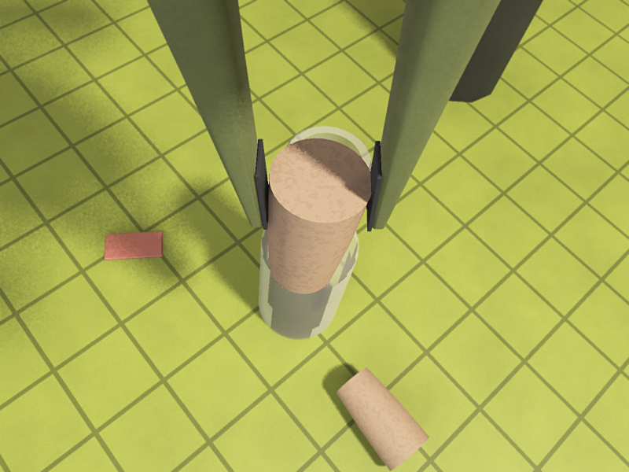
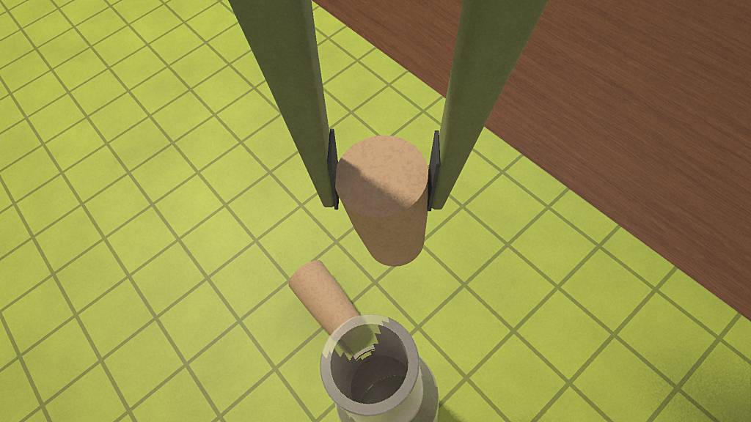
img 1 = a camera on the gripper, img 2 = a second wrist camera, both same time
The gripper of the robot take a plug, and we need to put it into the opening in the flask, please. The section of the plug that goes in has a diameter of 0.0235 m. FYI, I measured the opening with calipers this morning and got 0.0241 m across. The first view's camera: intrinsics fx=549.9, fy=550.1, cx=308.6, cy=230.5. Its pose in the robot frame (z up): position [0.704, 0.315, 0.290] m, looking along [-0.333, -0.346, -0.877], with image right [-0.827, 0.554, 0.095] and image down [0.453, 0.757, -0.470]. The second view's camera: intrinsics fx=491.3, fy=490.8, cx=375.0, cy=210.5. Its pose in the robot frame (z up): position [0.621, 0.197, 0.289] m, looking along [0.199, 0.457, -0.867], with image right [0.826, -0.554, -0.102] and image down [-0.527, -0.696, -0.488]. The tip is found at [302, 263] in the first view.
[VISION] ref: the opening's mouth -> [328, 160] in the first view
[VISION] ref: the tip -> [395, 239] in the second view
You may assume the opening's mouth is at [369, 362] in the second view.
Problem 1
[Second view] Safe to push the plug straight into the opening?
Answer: Not yet. Swing the plug's tail end 2.7° away from the viewer, pivoting on its tip. Shift the plug 18 mm to the left and 37 mm toward the viewer. Then slide it straight in.
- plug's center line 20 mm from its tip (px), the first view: [309, 230]
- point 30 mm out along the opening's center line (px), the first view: [340, 101]
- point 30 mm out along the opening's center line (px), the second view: [355, 336]
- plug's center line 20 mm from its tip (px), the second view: [389, 213]
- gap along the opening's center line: 2 mm
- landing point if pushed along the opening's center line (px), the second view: [395, 241]
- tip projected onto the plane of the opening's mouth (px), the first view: [301, 267]
